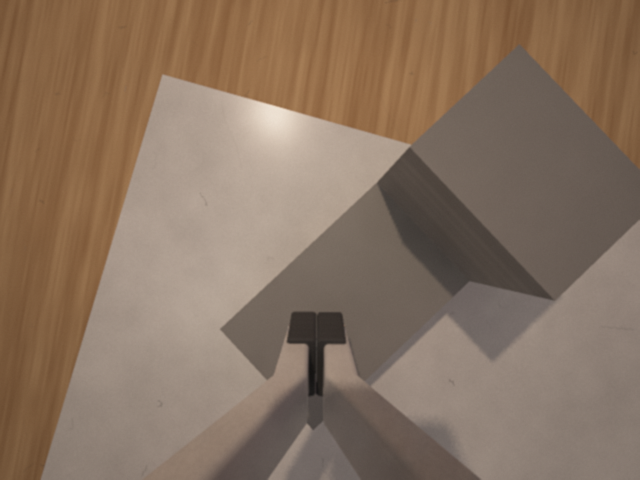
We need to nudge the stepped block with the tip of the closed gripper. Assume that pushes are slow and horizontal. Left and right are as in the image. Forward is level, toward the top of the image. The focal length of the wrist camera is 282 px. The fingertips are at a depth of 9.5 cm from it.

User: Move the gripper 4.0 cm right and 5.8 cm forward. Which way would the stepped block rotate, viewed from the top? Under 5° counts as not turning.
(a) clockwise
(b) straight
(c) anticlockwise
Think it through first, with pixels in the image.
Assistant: The push goes from [316, 337] to [433, 169].
In the image, it goes mostly up.
The center of mass is at [419, 238]. Projected to the push's height, it's at [436, 236].
The push's line passes left of the center of mass.
Pushing up, left of the center of mass, turns it clockwise.
Answer: a
